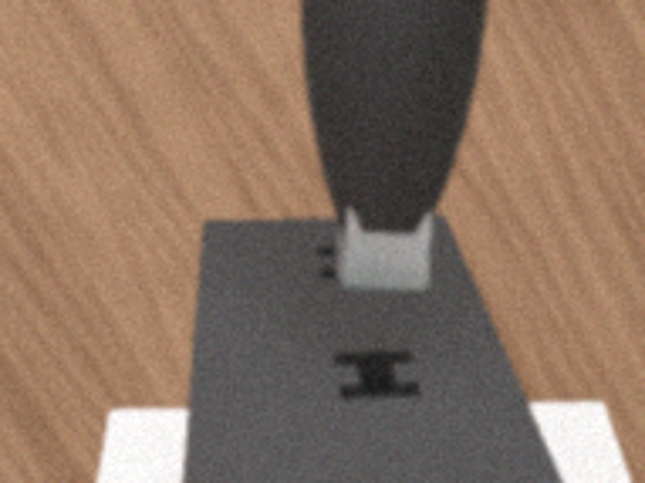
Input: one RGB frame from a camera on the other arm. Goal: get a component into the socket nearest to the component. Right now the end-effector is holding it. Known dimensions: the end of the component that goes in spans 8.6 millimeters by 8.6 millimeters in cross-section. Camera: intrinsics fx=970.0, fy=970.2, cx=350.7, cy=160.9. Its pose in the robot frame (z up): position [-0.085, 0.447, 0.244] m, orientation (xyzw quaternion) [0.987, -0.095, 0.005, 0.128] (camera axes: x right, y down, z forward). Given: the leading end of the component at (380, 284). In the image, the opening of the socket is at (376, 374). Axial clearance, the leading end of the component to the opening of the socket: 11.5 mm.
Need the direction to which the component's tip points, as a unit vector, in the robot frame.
[-0.23, -0.94, 0.23]
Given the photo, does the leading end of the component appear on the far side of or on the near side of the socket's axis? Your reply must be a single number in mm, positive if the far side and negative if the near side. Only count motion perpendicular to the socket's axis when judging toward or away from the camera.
0
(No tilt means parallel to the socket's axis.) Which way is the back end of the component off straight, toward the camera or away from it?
Away from the camera, by 21.5°.
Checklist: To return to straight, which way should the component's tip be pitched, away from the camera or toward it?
The tip should be pitched 21.5° away from the camera.
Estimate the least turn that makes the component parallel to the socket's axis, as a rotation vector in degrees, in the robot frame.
[21, -5, 2]
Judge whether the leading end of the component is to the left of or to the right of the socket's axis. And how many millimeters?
0 mm
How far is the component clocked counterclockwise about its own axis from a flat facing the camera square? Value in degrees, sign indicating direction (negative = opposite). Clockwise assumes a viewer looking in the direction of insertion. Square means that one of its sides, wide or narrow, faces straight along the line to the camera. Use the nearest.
8.8
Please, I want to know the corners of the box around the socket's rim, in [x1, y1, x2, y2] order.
[334, 350, 419, 399]
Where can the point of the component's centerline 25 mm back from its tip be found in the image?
(390, 51)
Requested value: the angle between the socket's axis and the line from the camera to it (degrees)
55.3°
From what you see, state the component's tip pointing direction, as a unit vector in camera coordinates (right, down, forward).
[-0.04, 1.00, 0.02]
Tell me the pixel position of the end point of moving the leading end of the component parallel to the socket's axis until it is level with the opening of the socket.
(376, 374)
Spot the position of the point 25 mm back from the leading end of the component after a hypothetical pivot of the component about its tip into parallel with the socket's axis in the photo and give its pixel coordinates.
(390, 60)
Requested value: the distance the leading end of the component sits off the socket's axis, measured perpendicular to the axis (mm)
0 mm
